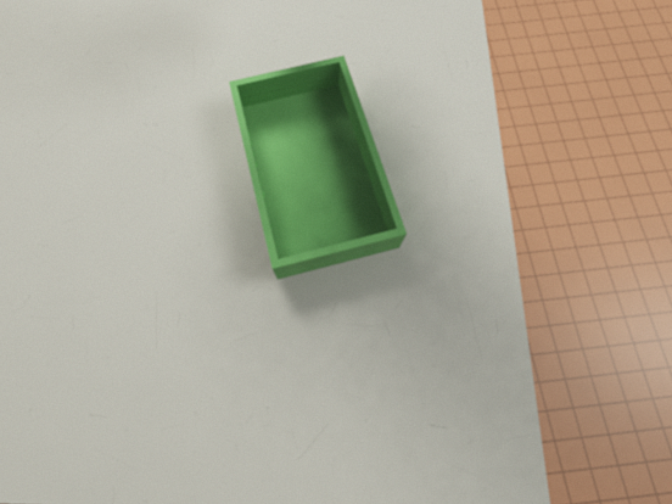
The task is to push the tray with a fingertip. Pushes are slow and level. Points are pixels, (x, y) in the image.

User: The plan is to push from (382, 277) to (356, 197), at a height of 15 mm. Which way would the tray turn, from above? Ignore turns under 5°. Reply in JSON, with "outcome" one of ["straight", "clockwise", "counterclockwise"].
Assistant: {"outcome": "counterclockwise"}
